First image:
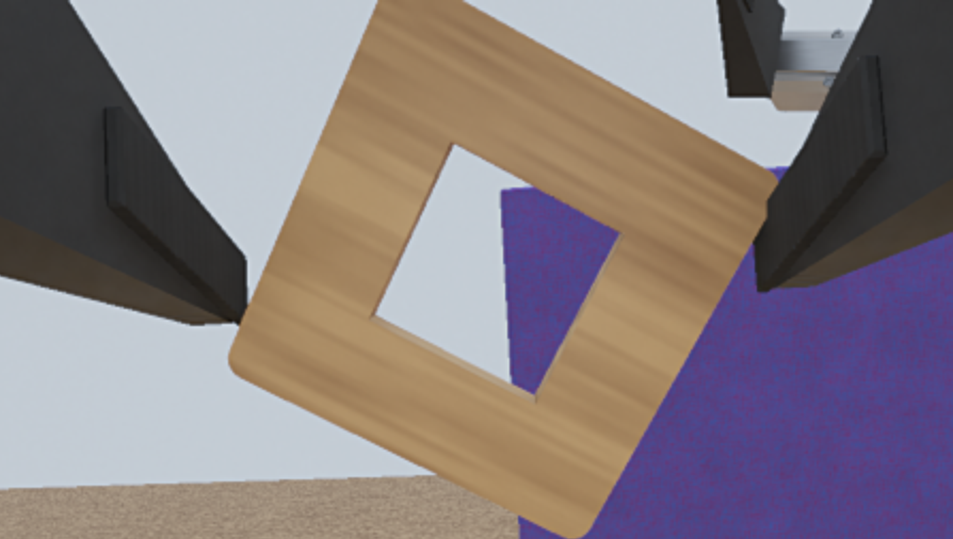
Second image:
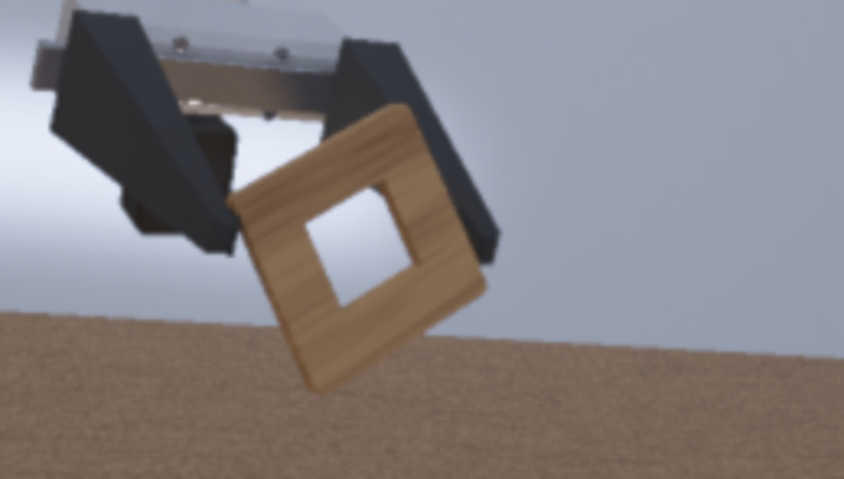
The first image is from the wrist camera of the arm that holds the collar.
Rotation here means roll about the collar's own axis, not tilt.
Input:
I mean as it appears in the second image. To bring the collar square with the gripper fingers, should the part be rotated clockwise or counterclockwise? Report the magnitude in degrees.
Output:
clockwise, 30°
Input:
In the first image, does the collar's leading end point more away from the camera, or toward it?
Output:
away
